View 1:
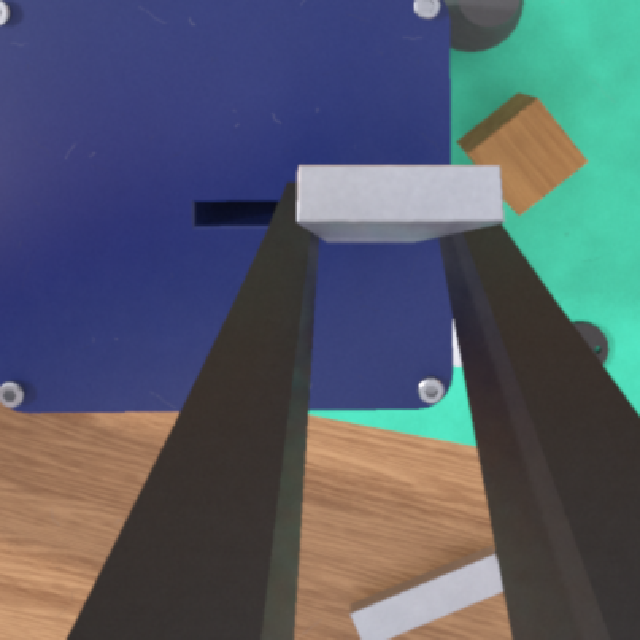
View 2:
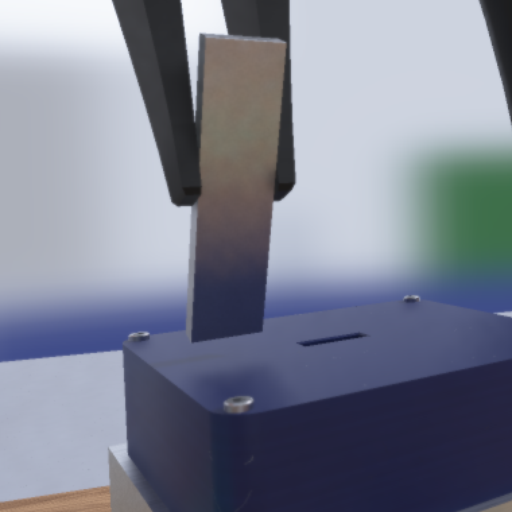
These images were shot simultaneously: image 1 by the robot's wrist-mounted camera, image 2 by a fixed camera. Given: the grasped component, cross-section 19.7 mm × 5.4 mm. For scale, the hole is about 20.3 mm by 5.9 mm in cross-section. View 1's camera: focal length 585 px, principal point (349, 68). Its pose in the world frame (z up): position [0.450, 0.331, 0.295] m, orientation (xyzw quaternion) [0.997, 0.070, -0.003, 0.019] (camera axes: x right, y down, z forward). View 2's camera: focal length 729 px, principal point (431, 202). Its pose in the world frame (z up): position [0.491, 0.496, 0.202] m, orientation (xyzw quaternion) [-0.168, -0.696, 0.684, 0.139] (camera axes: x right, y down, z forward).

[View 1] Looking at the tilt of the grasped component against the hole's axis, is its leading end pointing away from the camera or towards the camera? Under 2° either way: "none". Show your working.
Leading end at (370, 229)
50 mm back along its center line: (382, 214)
If it were straight, that would be at (380, 339)
The difference has a component of 112.7 px towards the camera
At about 6.84 px/mm, that's 112.7 / 6.84 = 16.5 mm
Its tail end leans asin(16.5 / 50) = 19° that way, so its leading end points away from the camera
Answer: Away
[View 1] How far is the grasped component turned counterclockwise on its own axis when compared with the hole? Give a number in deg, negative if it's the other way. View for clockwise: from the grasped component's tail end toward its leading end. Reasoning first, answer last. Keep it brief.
Across its leading end, its midline runs from (327, 229) to (414, 229)
Matched to the hole, that would run from (327, 230) to (414, 229)
So it's rolled about 1° clockwise
Answer: -1
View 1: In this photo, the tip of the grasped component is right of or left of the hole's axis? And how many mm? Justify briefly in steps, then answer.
Leading end at (370, 229), hole at (236, 214)
Gap along the axis ≈ 6.2 mm
Pushed straight in, it lands at (370, 221)
Its miss has a component of 130.4 px right
Scale that way ≈ 4.2 px/mm
Offset = 130.4 / 4.2 = 31.0 mm
Answer: 31.0 mm right
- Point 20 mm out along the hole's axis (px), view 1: (216, 242)
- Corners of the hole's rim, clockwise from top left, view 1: (193, 202), (278, 201), (278, 225), (194, 226)
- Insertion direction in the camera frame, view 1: [0.01, -0.04, 1.00]
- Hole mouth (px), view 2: (333, 339)
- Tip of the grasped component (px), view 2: (224, 332)
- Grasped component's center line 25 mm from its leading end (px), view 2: (229, 249)
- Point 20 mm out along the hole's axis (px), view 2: (330, 272)
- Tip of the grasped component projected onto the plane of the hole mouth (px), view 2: (225, 355)
